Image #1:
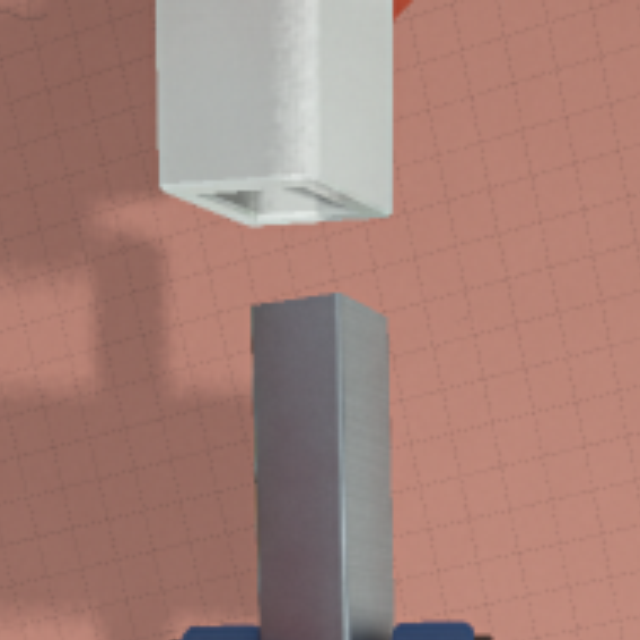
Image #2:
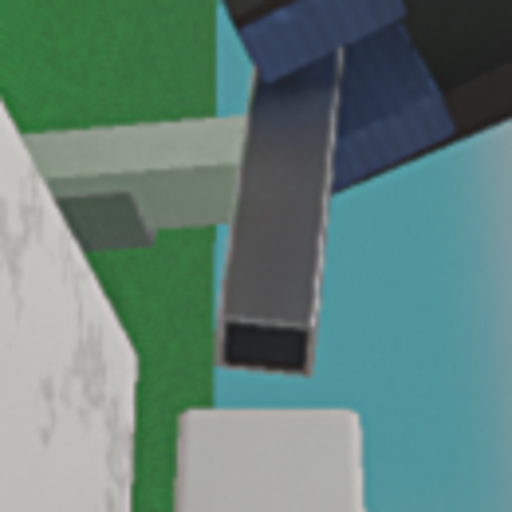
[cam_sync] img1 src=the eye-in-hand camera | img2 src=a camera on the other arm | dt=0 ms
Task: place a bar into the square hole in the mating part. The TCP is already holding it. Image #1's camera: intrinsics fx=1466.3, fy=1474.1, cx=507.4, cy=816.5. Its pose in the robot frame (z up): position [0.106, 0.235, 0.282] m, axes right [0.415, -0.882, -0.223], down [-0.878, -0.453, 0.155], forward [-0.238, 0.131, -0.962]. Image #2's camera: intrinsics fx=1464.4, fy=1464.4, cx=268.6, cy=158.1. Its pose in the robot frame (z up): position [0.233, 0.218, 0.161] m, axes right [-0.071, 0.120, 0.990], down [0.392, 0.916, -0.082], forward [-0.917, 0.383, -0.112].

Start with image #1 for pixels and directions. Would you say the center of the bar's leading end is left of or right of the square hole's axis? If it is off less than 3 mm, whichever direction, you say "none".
Right
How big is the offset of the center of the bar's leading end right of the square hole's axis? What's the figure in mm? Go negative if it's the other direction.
3.8
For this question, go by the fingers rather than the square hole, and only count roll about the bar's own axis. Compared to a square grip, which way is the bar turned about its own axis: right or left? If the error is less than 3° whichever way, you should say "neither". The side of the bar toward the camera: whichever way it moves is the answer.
Left
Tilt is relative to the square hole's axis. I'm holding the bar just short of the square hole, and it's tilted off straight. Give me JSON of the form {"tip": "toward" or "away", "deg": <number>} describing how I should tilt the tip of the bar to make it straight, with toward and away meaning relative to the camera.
{"tip": "toward", "deg": 7.1}
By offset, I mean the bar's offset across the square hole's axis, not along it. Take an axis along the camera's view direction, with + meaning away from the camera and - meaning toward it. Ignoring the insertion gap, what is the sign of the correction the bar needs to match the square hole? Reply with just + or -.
+
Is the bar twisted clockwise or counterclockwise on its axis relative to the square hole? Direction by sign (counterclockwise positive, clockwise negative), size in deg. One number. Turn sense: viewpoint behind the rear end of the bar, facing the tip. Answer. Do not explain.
2.2
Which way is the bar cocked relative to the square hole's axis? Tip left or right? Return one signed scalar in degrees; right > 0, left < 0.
-1.1
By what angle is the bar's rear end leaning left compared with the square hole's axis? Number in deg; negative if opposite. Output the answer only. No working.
-1.1
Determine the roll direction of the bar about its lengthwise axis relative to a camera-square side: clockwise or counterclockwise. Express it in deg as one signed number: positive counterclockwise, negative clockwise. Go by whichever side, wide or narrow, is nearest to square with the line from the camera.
29.9
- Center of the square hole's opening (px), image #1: [279, 204]
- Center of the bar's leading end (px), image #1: [320, 312]
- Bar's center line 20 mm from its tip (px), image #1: [325, 524]
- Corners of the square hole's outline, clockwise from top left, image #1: [202, 195], [301, 188], [352, 212], [259, 219]
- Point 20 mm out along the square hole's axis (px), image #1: [280, 421]
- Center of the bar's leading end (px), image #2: [265, 347]
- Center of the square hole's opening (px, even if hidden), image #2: [269, 456]
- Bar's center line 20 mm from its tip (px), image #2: [283, 189]
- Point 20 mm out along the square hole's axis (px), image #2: [269, 293]
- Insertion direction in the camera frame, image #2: [0.00, 0.73, -0.69]
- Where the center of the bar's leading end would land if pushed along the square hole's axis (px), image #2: [265, 432]
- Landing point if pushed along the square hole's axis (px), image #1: [320, 202]
